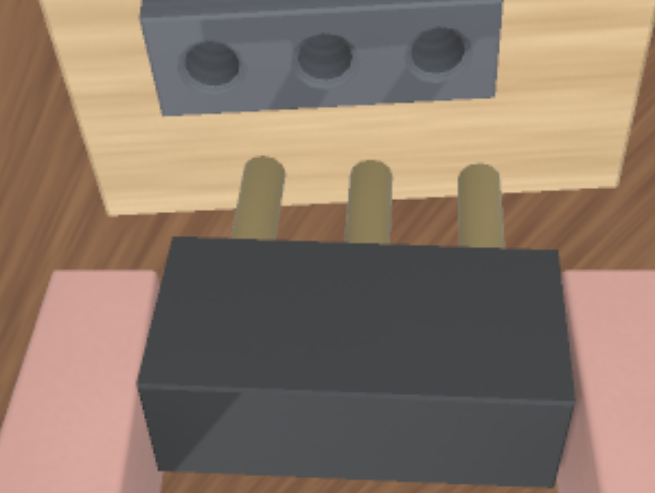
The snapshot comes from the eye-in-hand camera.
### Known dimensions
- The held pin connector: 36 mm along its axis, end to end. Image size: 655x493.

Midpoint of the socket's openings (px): (325, 62)
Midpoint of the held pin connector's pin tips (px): (371, 176)
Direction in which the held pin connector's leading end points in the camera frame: [0.05, -0.73, 0.68]
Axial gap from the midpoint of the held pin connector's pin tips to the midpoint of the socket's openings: 5.0 mm
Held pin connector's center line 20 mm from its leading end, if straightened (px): (381, 316)
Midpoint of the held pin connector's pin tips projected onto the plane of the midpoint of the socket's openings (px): (369, 145)

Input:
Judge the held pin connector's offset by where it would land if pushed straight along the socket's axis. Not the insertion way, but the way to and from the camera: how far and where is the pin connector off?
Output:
12.2 mm too far from the camera

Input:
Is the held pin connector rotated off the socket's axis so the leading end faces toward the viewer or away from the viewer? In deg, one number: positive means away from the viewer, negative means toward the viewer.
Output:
4

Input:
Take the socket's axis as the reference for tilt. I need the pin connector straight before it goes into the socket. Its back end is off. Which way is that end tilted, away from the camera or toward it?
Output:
Toward the camera.

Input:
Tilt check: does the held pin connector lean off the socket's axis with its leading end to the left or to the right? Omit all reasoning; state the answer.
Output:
Right

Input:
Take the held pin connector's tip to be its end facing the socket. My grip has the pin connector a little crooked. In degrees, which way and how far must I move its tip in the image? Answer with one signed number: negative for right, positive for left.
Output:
5°

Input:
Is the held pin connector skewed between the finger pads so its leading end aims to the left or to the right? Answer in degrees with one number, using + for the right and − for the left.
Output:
3

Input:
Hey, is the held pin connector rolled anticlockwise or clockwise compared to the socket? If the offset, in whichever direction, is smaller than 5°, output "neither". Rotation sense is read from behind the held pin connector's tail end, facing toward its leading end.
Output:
neither

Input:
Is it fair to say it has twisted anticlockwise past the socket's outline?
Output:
No

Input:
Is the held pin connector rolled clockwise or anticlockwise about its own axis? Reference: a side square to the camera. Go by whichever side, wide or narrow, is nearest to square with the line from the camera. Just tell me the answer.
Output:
Anticlockwise
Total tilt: 7°
